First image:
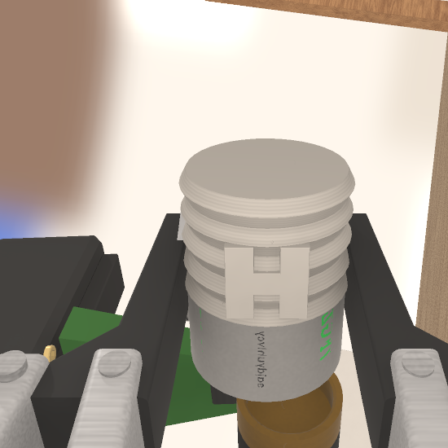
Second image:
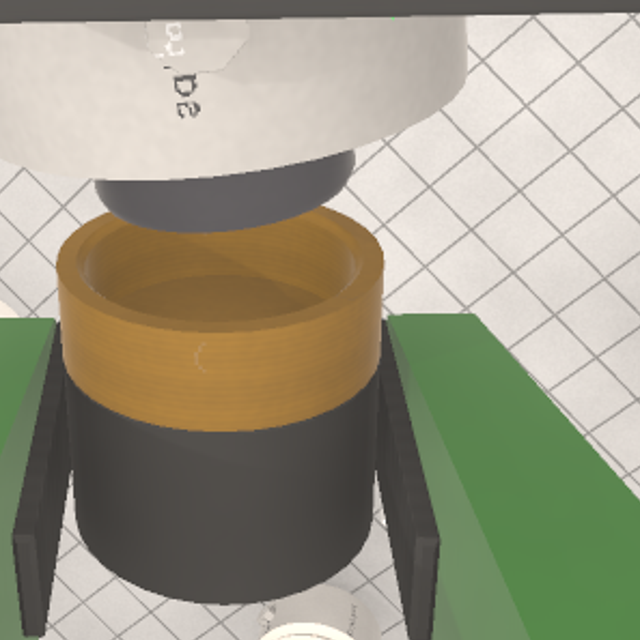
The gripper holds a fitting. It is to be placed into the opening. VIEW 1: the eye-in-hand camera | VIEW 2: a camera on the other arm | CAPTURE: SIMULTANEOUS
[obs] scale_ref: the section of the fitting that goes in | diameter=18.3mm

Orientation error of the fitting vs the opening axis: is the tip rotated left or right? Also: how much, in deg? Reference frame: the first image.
0°

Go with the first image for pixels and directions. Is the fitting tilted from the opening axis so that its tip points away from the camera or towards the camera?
towards

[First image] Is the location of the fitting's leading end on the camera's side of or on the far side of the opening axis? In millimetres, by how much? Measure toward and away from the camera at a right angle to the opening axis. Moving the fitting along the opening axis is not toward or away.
0.7 mm to the camera's side
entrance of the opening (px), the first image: (289, 391)
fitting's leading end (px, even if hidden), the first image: (265, 368)
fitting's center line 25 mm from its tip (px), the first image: (266, 274)
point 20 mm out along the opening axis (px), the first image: (291, 327)
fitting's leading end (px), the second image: (225, 181)
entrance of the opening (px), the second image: (218, 253)
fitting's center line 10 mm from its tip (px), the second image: (209, 44)
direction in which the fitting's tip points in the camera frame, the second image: [0.14, 0.91, 0.39]
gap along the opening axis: 8.3 mm
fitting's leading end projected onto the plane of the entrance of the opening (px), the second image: (226, 286)
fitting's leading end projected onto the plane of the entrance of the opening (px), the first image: (265, 393)

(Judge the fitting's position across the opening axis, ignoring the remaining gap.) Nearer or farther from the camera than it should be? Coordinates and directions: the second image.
nearer

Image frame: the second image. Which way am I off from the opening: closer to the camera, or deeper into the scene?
Closer to the camera.
